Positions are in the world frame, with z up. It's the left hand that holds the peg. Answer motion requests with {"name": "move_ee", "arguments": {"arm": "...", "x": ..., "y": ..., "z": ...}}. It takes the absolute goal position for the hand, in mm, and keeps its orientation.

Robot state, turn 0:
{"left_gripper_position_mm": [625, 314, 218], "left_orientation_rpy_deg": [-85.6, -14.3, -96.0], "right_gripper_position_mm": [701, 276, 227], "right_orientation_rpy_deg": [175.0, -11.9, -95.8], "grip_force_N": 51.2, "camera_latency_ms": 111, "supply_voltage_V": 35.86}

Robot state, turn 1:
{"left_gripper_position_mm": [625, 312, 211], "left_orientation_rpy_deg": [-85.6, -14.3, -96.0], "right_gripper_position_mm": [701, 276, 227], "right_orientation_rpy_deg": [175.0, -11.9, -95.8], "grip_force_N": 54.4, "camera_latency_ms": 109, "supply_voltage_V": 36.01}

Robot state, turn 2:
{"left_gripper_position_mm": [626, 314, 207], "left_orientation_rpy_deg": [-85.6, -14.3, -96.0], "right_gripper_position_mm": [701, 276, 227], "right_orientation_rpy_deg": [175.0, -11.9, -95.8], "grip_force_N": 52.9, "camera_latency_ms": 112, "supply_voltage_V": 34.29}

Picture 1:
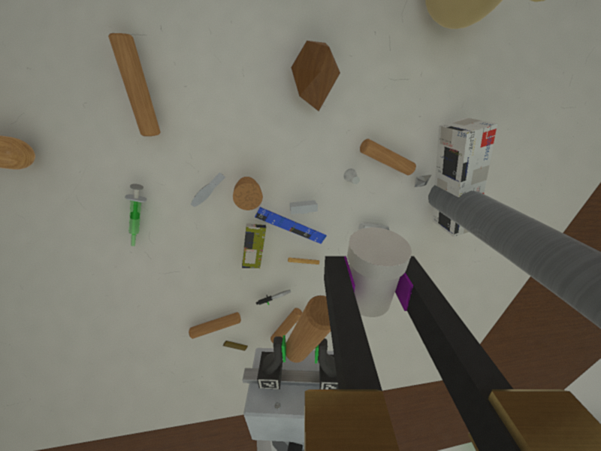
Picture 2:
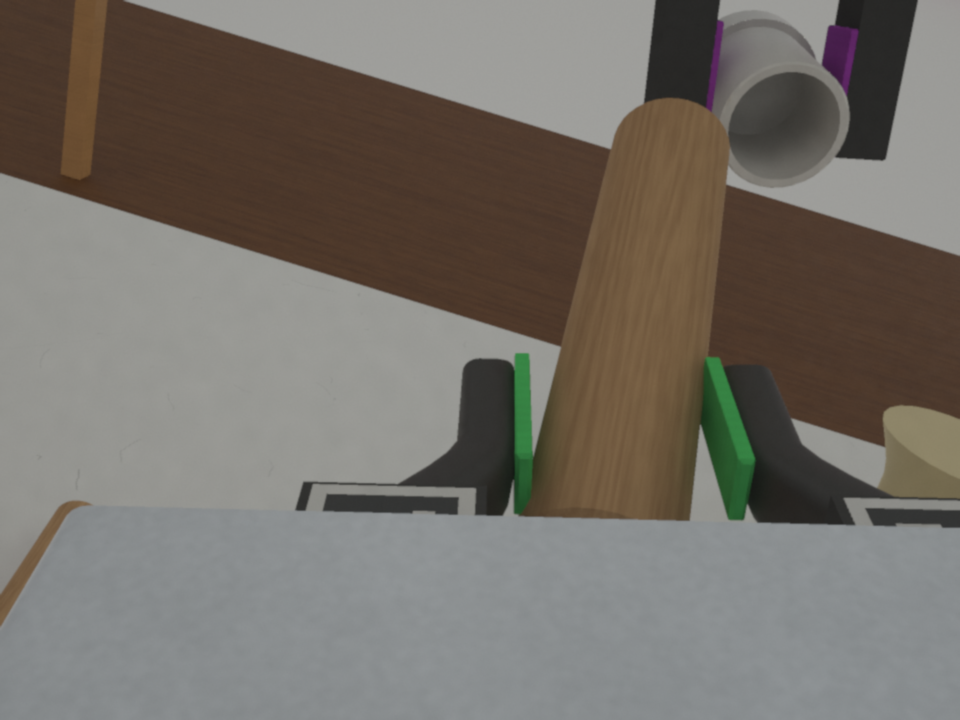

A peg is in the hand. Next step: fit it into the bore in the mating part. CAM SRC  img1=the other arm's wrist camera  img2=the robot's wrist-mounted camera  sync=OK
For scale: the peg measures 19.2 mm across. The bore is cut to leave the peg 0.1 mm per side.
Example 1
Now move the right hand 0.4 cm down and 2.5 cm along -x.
{"name": "move_ee", "arguments": {"arm": "right", "x": 676, "y": 276, "z": 223}}

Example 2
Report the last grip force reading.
52.9 N
